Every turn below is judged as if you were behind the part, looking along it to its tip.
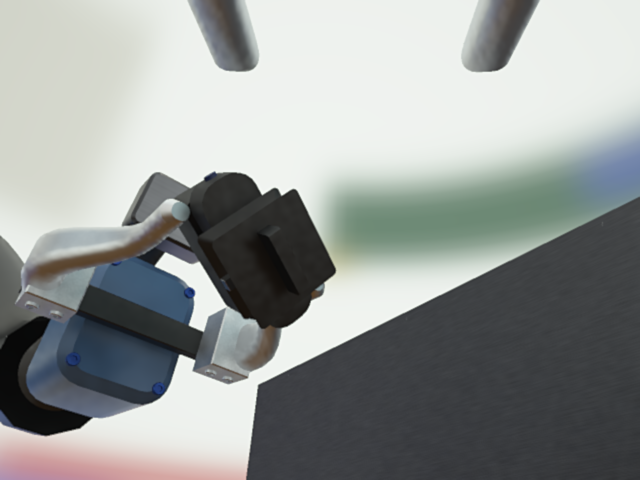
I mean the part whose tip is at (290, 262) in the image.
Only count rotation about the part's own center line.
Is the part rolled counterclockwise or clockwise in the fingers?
counterclockwise
